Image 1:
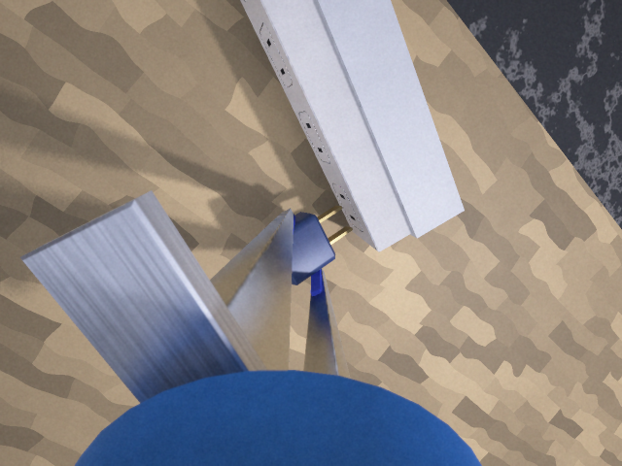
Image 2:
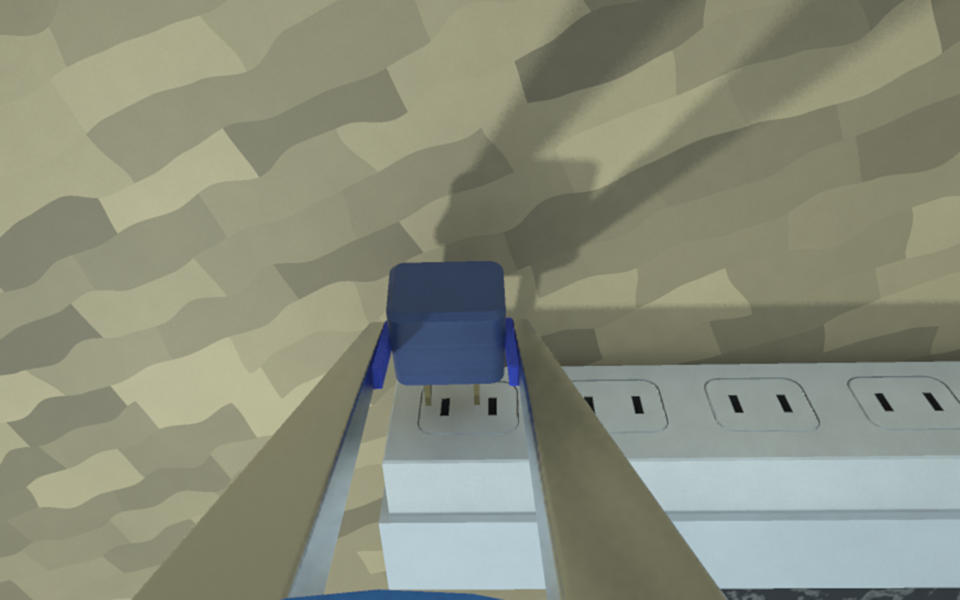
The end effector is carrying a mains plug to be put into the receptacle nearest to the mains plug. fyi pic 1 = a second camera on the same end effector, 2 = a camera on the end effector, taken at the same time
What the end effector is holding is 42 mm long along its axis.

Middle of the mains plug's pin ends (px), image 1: (344, 217)
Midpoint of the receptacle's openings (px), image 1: (347, 207)
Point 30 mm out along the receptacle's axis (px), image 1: (296, 236)
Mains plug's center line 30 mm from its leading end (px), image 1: (297, 248)
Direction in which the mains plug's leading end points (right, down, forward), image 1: [0.79, -0.52, 0.32]
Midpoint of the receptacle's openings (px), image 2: (468, 406)
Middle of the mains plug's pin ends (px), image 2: (452, 396)
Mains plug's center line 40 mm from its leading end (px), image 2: (446, 292)
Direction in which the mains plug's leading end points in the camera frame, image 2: [0.01, 0.68, 0.73]
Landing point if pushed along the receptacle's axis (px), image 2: (453, 406)
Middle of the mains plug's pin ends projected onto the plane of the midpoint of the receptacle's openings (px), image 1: (350, 213)
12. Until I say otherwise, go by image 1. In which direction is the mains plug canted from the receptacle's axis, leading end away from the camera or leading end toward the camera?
Away
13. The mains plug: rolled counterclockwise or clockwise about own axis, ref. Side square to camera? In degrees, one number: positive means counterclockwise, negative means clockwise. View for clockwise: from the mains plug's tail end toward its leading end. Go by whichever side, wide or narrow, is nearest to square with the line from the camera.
-19.6
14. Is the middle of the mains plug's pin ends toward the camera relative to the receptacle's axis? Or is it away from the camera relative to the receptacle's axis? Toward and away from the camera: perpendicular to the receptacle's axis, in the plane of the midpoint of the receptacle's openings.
Away
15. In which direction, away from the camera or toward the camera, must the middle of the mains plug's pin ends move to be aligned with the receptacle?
Toward
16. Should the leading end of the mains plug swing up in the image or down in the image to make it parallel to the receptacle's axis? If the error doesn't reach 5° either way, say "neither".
neither
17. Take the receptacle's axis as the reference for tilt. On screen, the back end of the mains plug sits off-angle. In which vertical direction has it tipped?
Down
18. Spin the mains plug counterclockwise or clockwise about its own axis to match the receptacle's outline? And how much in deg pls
Clockwise, 1.9°
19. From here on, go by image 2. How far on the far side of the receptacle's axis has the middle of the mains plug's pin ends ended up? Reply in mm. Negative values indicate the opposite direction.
0.5
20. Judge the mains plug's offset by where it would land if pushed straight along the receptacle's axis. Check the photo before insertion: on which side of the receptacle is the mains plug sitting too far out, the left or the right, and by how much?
The left, 4.1 mm
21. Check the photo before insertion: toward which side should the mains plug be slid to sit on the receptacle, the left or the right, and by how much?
The right, 4.1 mm
